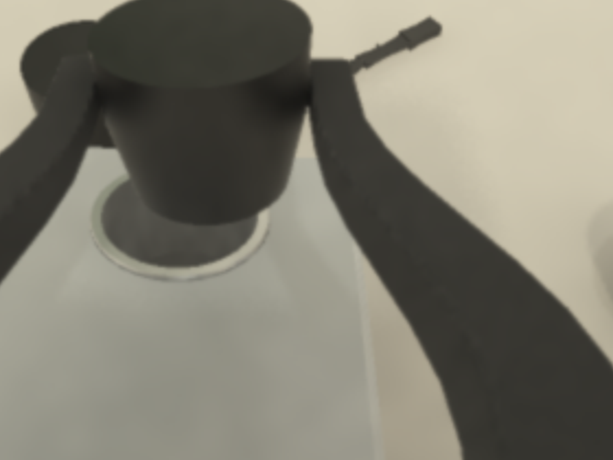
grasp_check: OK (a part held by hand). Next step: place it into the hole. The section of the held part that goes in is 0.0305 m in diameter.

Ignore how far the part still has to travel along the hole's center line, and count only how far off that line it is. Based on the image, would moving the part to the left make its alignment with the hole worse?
No

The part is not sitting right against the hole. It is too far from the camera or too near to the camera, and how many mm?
Too near to the camera, by 16.5 mm.

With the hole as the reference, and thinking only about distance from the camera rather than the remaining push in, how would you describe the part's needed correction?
Further from the camera

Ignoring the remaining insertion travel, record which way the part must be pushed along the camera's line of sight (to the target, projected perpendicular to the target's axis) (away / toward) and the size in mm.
Away, 16.5 mm

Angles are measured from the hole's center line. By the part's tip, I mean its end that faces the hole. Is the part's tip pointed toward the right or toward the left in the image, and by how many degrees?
Toward the right, 3.0°

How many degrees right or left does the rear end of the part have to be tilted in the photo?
3.0° right.
